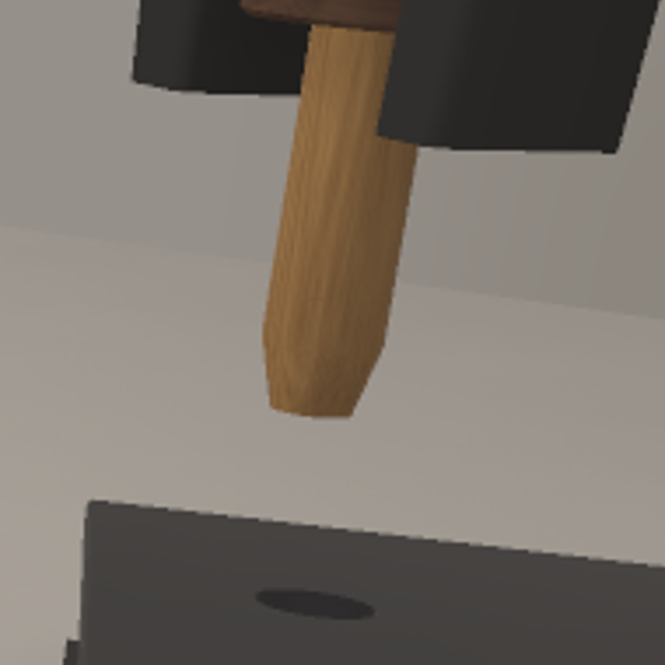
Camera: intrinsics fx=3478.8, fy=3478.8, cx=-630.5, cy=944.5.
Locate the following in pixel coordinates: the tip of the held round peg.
[310, 410]
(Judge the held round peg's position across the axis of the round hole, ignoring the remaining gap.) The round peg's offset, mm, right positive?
-3.0 mm
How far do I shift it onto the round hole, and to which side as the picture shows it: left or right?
3.0 mm to the right
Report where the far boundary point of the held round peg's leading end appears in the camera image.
[311, 404]
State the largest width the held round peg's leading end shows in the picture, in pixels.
82 px
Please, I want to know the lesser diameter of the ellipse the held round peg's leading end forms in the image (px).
12 px
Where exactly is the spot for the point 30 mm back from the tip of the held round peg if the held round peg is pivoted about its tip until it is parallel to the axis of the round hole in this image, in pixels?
[373, 41]
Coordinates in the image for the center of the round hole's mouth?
[315, 604]
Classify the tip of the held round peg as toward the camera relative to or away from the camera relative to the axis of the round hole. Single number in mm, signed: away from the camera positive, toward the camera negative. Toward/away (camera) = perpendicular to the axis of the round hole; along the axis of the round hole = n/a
0.1
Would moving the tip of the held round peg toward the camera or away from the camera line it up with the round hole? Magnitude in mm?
toward, 0.1 mm
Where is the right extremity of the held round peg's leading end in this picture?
[351, 415]
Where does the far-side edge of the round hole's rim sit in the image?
[316, 591]
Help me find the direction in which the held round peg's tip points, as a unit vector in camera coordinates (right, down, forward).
[-0.08, 0.94, 0.33]
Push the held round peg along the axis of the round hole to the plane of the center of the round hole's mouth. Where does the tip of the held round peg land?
[278, 598]
